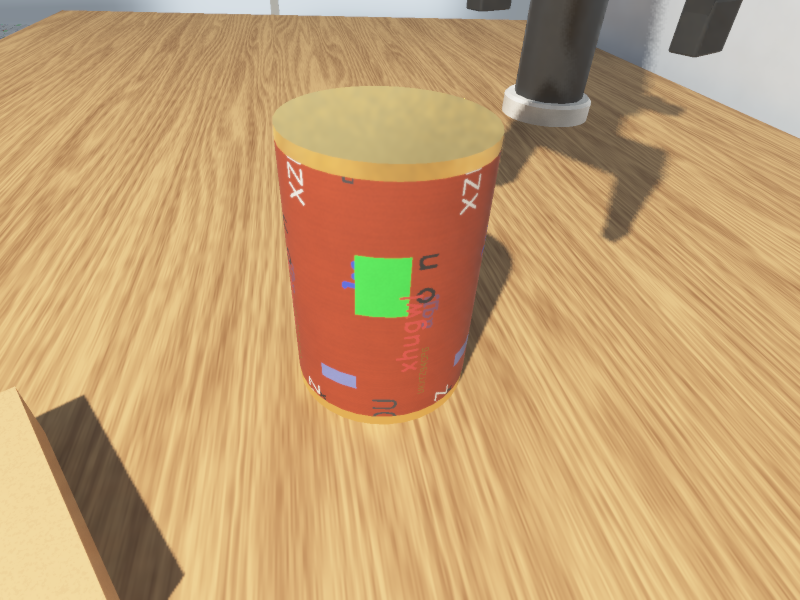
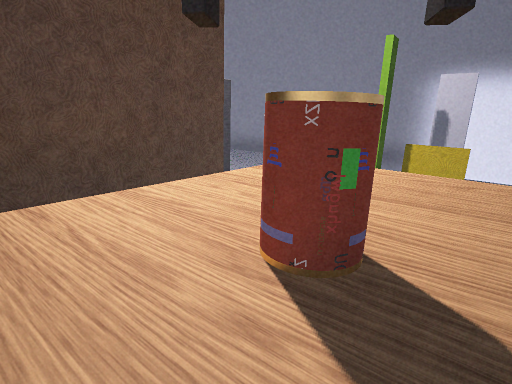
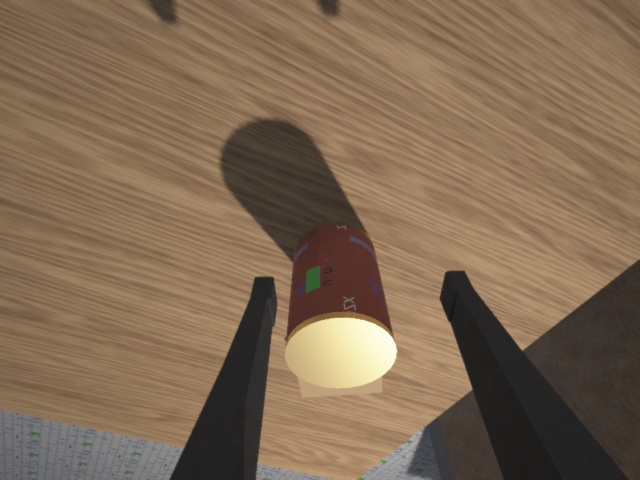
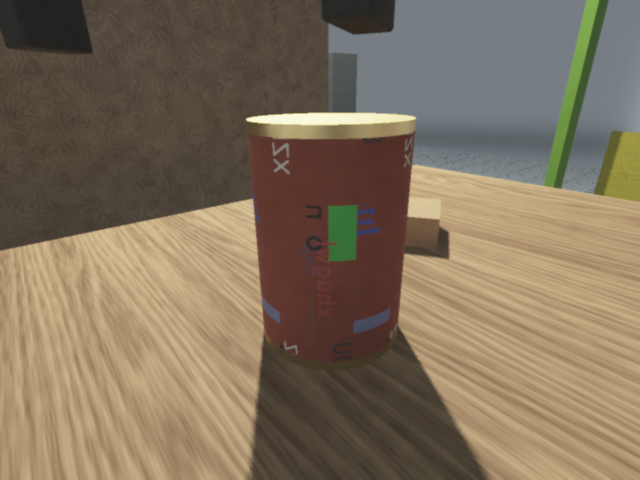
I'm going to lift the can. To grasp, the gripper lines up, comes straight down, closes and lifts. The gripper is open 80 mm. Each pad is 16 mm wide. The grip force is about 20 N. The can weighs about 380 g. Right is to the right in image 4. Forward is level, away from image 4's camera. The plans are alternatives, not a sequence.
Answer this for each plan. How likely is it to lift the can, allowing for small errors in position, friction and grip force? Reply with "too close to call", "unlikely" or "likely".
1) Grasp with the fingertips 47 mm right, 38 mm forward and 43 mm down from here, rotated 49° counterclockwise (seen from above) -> unlikely
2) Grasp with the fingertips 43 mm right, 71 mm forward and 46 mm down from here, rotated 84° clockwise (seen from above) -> likely
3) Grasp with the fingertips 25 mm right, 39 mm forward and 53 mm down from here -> unlikely
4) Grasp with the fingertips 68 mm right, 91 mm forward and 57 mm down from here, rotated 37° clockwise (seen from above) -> unlikely
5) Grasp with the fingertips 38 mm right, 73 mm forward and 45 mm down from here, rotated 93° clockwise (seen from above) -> likely
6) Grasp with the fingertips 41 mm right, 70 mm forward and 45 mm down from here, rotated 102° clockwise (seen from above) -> likely
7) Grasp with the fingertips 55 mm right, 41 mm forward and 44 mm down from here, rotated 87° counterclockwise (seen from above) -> unlikely
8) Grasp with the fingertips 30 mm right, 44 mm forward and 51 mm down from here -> too close to call
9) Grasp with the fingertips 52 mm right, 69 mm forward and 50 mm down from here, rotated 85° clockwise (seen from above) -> likely
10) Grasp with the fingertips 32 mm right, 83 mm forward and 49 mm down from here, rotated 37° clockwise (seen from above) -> unlikely
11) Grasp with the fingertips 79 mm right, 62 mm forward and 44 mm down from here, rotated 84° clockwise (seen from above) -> unlikely
